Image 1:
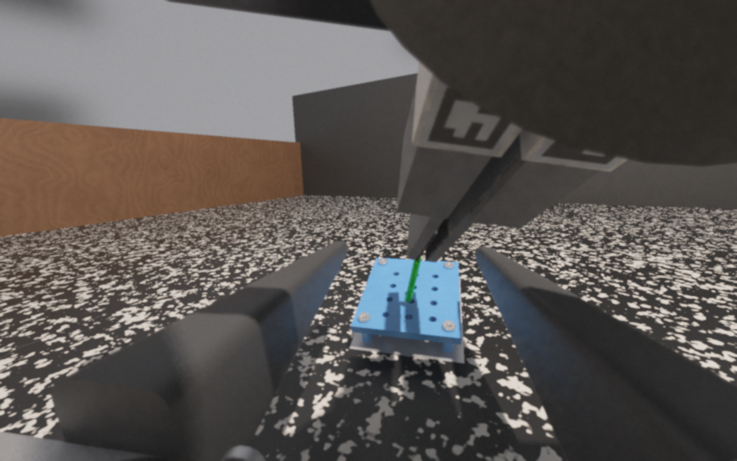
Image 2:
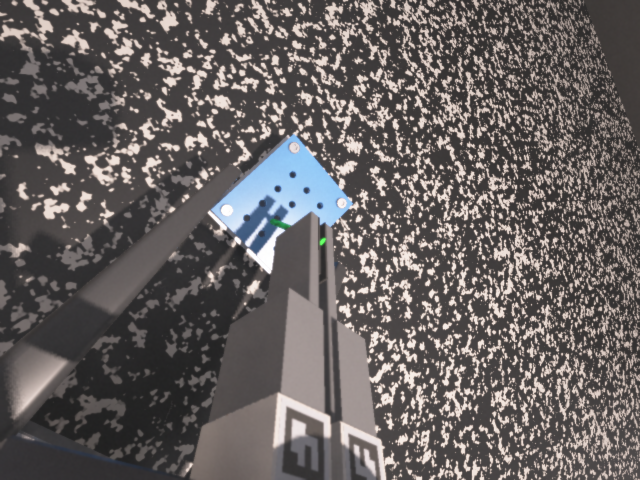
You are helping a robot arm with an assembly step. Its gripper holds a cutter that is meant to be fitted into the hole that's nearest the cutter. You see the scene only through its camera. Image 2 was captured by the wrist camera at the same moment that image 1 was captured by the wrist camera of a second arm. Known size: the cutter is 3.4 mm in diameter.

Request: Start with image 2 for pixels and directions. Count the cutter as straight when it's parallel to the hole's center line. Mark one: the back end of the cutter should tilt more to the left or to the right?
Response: left
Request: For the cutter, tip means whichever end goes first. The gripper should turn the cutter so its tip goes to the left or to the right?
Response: So the tip goes to the right.
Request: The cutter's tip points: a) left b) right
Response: a
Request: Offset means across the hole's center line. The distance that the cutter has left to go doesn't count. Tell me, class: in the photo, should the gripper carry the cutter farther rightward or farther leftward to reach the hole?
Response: It should carry it farther rightward.
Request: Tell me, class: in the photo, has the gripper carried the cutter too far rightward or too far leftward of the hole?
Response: It has carried it too far leftward.
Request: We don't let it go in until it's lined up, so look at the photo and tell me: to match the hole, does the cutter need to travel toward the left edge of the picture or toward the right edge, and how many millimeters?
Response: Toward the right edge, 3.1 mm
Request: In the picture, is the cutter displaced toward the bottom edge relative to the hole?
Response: Yes
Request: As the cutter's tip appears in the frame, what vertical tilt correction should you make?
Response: Tip tilted down
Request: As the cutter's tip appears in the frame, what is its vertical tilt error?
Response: Tip tilted up
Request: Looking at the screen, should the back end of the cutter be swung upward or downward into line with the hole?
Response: upward
